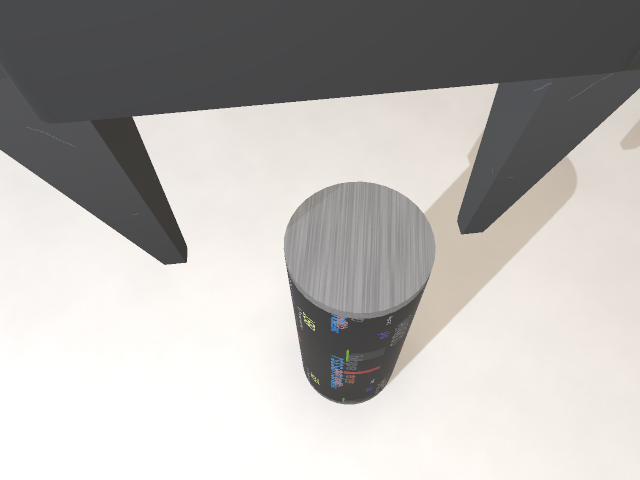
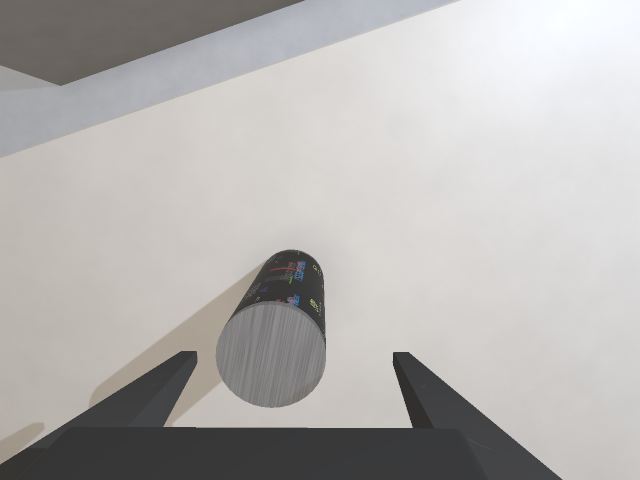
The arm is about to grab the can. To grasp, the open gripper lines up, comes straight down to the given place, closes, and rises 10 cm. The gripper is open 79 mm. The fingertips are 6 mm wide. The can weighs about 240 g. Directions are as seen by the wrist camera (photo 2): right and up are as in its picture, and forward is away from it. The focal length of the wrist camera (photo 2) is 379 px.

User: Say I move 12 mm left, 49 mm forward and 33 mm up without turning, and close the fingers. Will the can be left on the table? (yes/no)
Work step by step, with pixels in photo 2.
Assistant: Open fingertips: [204, 266] and [352, 266]
Their height above the table: 107 mm
Way in: clear.
Between the pads: nothing. They close 9 mm to the side of it.
Answer: yes
